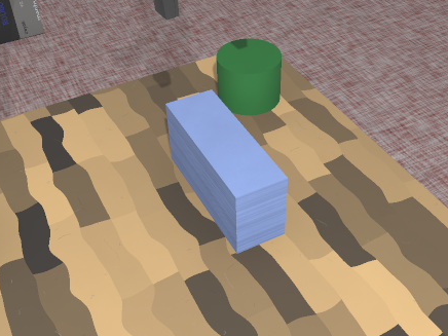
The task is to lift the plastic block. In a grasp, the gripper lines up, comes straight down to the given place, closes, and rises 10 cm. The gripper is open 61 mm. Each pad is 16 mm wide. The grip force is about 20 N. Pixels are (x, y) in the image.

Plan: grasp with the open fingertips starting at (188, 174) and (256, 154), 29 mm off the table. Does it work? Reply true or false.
true
